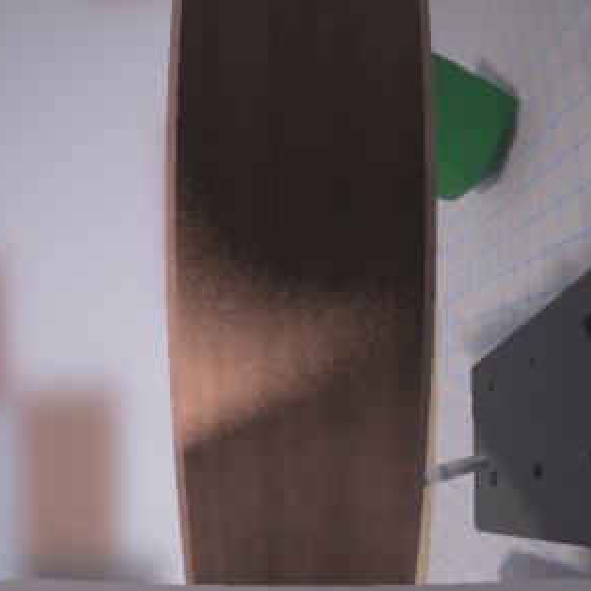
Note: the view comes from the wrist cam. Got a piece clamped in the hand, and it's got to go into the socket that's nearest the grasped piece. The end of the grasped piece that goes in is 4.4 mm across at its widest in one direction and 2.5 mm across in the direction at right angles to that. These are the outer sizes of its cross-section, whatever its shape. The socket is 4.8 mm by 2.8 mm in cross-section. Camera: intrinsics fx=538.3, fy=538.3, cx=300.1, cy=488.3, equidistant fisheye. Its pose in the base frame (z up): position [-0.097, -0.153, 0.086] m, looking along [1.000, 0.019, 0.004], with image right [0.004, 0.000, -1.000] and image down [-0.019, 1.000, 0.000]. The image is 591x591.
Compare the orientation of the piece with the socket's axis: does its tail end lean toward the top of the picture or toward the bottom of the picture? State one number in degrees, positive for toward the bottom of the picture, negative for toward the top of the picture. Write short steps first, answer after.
Leading end at [486, 461]
10 mm back along its center line: [444, 472]
If it were straight, that would be at [443, 460]
The difference has a component of 11.9 px toward the bottom of the picture
At about 4.52 px/mm, that's 11.9 / 4.52 = 2.6 mm
Its tail end leans asin(2.6 / 10) = 15° that way, so its leading end points toward the top of the picture
Answer: 15

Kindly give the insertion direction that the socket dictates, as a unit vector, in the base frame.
[0.00, 0.00, -1.00]

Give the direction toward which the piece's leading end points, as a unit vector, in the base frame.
[-0.15, -0.26, -0.95]

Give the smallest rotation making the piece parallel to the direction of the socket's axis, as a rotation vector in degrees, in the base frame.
[15, -9, 0]

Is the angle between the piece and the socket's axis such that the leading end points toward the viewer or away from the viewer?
Toward

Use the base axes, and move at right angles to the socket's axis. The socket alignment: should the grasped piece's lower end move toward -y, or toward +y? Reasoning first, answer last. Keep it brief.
Move toward the bottom of the picture ≈ 2.3 mm, along [0.02, 1.00, 0.00]
Move away from the viewer ≈ -3.6 mm, along [1.00, -0.02, 0.00]
y: 2.3 × 1.0 + -3.6 × -0.02 = 2.4 mm
Answer: +y

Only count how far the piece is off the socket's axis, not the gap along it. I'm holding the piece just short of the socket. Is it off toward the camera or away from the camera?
It's off away from the camera.

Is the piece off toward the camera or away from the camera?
away from the camera

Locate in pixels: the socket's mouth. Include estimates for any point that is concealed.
[536, 472]

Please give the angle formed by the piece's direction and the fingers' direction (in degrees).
94

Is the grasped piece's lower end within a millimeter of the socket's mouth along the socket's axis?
No

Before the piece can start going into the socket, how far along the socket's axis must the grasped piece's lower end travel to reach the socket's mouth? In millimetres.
11.1 mm

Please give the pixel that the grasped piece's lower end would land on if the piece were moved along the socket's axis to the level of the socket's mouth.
[530, 461]

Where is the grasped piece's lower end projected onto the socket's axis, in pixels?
[491, 471]
